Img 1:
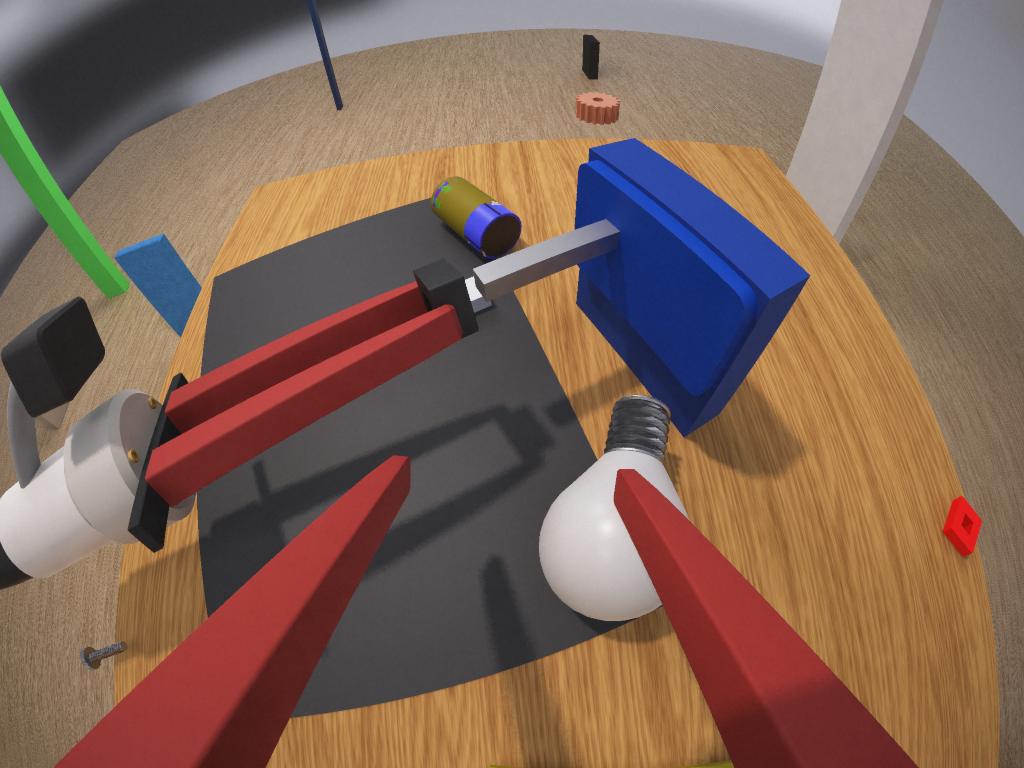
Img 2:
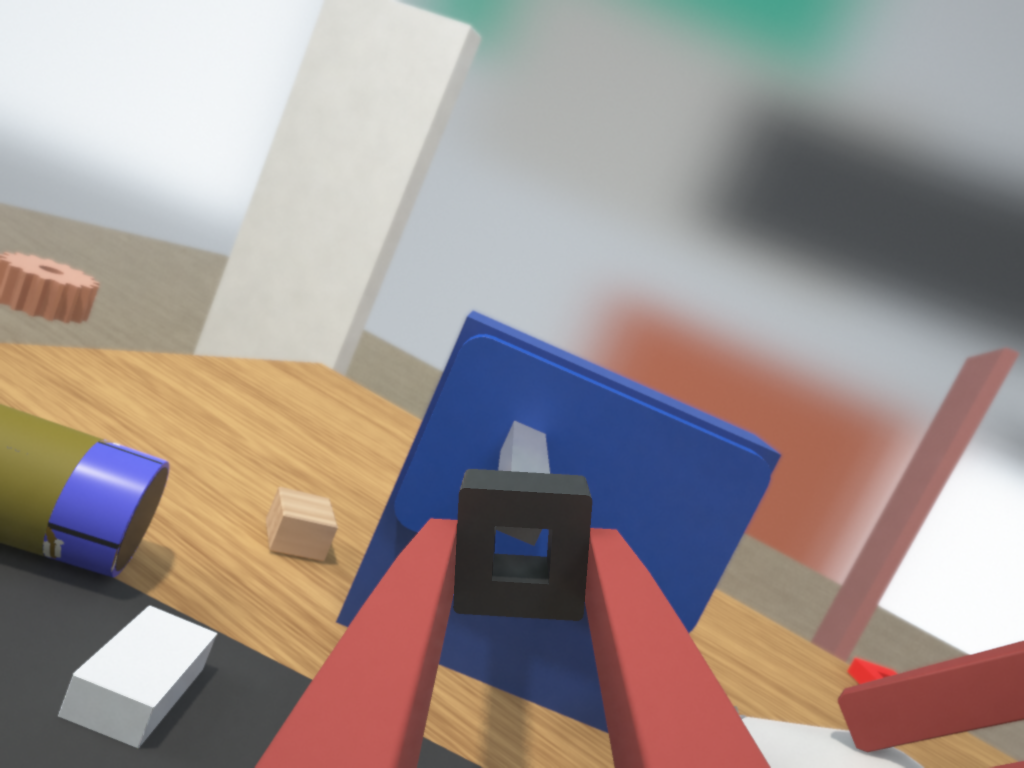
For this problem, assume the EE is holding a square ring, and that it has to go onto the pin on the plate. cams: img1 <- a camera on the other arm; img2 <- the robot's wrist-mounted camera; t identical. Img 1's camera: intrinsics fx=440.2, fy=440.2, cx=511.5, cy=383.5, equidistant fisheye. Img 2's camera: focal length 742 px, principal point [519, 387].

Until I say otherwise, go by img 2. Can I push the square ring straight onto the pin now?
Not yet. Roll the square ring 20 degrees clockwise, as seen from its tail end. Then guide it straight on.
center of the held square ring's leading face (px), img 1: [461, 293]
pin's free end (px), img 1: [479, 285]
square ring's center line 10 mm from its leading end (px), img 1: [436, 303]
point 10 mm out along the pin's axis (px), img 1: [455, 295]
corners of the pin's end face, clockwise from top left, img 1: [472, 269], [484, 284], [486, 302], [475, 286]
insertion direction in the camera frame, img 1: [0.88, -0.43, 0.21]
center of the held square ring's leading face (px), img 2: [522, 530]
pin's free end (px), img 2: [522, 516]
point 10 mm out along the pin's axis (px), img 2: [522, 534]
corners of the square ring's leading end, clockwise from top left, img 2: [464, 468], [586, 475], [578, 590], [459, 583]
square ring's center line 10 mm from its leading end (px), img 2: [522, 549]
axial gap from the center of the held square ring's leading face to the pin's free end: 8 mm
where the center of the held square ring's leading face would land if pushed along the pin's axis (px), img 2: [522, 516]
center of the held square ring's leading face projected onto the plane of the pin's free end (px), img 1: [479, 285]
